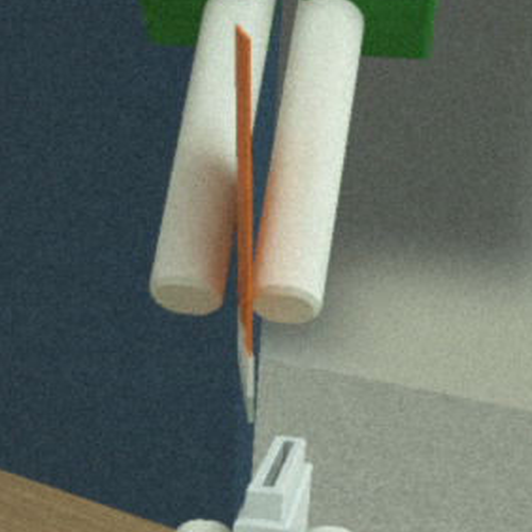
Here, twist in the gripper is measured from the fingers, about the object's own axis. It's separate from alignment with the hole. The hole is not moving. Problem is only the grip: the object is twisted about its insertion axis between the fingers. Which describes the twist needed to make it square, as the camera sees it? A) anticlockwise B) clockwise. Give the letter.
B
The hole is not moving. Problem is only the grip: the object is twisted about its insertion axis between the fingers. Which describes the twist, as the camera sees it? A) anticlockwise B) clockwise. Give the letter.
A
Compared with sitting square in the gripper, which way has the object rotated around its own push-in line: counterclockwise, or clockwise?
It has rotated counterclockwise, by 14 degrees.
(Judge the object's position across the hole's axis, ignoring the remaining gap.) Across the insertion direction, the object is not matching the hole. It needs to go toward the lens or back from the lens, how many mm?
Back from the lens, 4.6 mm.
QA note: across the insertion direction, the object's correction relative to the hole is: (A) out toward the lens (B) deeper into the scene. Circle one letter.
B
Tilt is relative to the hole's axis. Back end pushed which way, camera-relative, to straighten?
Away from the camera.
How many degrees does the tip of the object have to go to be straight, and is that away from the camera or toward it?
9°, toward the camera
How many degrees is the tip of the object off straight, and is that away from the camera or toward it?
9°, away from the camera
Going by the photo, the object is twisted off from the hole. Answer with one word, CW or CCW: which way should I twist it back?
CW
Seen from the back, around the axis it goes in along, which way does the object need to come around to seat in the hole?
Clockwise
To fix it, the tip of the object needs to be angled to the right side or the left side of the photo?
It needs to be angled to the left side.
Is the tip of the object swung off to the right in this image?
Yes.
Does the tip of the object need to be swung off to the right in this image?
No.
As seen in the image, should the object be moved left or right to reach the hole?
Right
